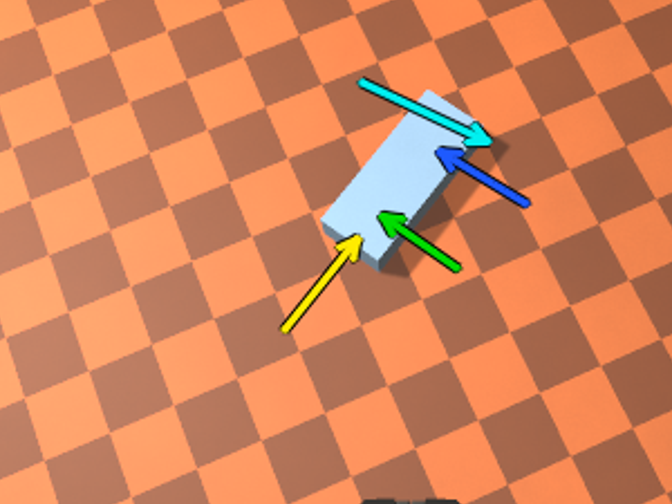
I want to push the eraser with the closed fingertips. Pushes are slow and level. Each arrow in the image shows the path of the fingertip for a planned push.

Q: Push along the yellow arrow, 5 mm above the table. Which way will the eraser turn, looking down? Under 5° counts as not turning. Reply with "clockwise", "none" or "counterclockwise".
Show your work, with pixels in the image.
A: The push goes from (284, 329) to (357, 239).
In the image, it goes mostly up.
The center of mass is at (403, 180).
The push's line passes through the center of mass.
Pushing up, through the center of mass, slides it with almost no turn.
Answer: none
